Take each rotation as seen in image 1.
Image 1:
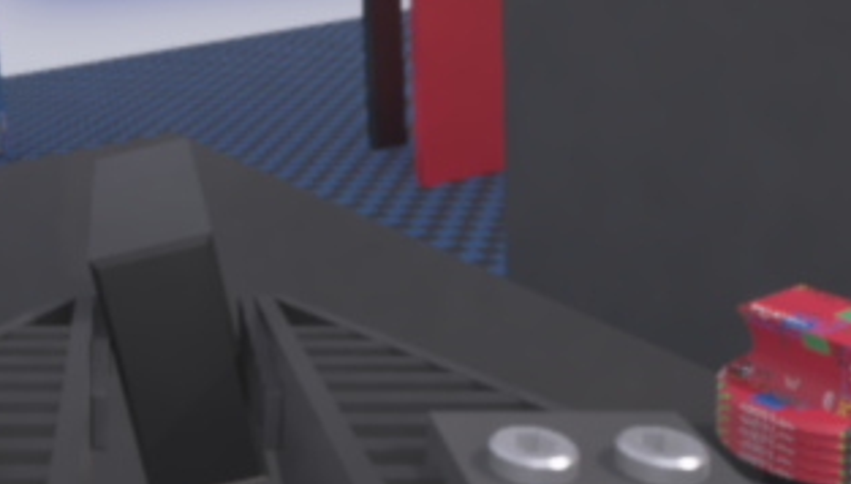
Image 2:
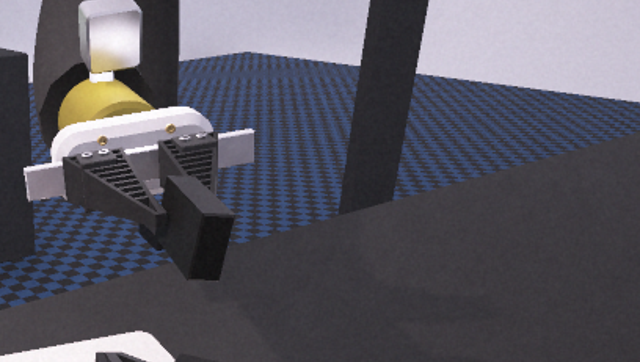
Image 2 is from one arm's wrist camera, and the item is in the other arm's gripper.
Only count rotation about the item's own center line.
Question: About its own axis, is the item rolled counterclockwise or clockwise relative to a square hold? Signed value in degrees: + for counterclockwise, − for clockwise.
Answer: 14
